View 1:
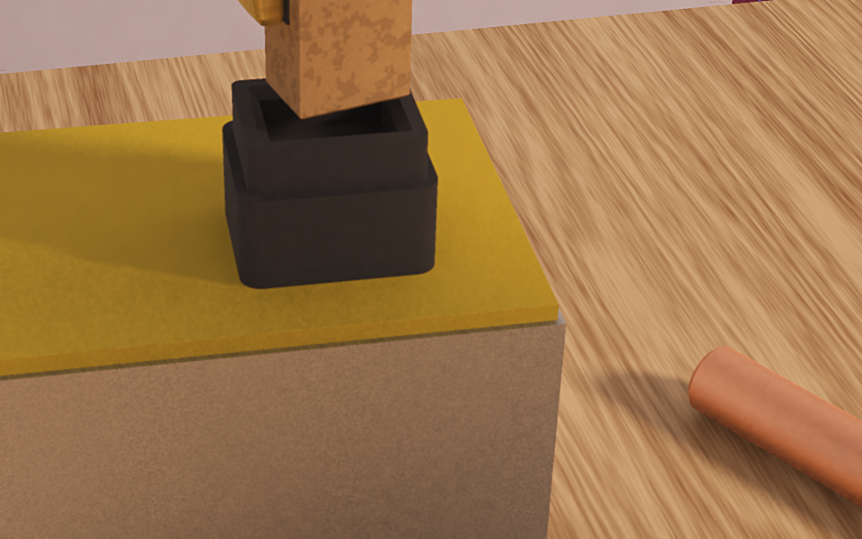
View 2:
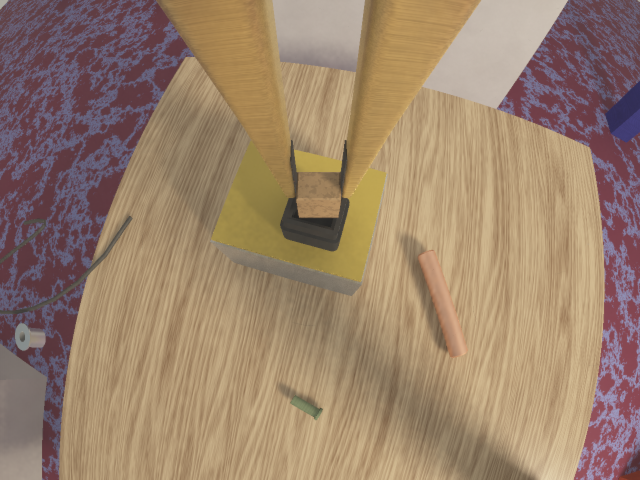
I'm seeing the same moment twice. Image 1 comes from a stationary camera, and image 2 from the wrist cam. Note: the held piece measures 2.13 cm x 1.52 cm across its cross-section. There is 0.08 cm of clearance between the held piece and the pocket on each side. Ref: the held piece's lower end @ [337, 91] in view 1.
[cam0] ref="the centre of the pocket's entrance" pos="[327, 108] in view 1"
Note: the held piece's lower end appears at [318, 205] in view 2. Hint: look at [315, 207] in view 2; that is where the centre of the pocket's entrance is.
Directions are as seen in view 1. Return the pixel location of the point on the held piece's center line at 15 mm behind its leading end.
[337, 14]
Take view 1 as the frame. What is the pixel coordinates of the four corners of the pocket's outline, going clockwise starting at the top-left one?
[258, 90], [381, 81], [399, 126], [270, 135]
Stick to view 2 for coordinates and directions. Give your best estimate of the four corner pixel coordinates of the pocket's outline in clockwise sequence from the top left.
[299, 189], [338, 199], [330, 226], [291, 215]
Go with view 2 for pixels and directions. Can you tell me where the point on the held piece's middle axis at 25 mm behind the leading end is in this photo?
[318, 185]
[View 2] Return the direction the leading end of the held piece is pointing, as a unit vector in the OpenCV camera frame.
[0.00, 0.27, 0.96]
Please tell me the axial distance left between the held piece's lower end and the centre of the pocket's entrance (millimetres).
2.9 mm
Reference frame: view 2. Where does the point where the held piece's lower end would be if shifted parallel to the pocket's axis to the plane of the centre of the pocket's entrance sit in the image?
[318, 207]
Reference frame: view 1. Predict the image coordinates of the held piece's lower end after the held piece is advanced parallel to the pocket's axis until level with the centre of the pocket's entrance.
[337, 105]
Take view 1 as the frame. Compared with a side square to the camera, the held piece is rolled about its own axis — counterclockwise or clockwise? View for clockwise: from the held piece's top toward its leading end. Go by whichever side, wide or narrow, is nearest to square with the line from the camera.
counterclockwise
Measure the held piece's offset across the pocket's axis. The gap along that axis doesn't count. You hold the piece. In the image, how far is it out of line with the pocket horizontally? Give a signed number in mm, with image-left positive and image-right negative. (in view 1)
-1.7 mm
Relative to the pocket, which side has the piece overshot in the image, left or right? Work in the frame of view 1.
Right
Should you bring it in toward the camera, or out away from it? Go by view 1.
In toward the camera
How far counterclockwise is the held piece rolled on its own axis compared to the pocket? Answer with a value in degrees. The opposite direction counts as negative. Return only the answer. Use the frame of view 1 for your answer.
15.7
